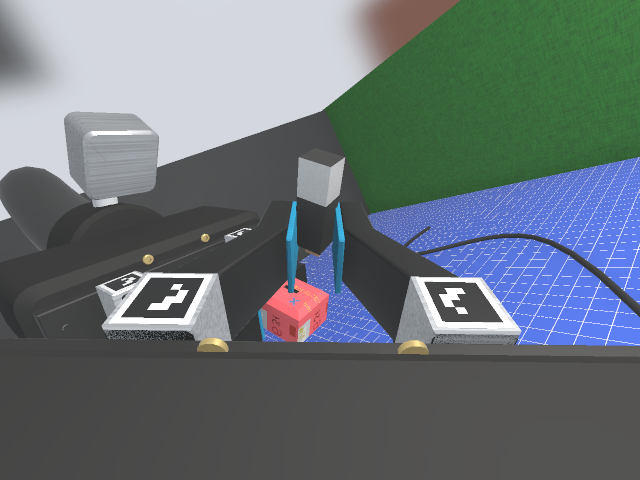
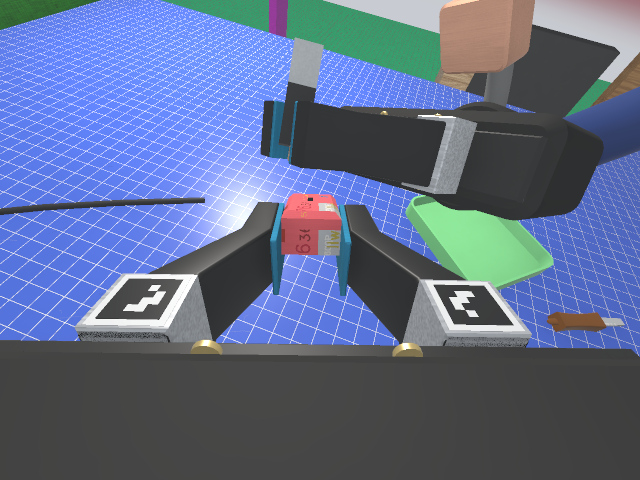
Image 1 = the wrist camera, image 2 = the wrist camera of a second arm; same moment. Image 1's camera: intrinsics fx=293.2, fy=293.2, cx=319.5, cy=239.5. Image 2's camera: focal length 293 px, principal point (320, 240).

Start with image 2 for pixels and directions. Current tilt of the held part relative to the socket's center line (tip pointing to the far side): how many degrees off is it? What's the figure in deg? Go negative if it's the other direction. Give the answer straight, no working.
-7
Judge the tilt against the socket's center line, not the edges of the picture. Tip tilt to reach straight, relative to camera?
7° away from the camera.
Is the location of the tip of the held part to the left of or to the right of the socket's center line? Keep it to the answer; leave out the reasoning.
Left
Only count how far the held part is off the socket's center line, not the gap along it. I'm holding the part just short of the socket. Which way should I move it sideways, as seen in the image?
Right.
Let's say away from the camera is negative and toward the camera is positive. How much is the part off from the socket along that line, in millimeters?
-4 mm
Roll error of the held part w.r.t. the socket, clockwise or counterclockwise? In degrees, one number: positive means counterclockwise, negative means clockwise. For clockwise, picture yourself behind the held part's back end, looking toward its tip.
6
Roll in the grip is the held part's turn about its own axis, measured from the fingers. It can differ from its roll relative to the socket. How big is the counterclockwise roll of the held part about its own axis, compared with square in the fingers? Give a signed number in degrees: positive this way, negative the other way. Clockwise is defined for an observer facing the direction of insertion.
-29
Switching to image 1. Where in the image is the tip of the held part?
(312, 253)
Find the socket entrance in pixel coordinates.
(291, 289)
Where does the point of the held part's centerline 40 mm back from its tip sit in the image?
(322, 161)
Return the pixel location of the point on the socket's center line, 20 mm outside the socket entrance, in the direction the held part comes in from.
(293, 246)
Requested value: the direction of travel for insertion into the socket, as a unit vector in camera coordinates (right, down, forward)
[-0.08, 0.89, 0.44]
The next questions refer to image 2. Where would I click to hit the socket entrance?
(310, 199)
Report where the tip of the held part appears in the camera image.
(289, 160)
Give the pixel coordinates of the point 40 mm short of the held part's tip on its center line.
(307, 51)
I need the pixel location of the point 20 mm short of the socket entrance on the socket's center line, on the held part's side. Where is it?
(311, 148)
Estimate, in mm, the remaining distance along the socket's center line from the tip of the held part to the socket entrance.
15 mm
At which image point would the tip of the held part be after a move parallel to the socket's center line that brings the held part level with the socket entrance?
(289, 196)
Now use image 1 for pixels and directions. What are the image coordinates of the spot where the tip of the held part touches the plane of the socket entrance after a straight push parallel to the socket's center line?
(310, 282)
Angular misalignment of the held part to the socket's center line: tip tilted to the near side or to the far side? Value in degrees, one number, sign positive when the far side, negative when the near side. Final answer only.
12
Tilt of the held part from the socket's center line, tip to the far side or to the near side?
Far side
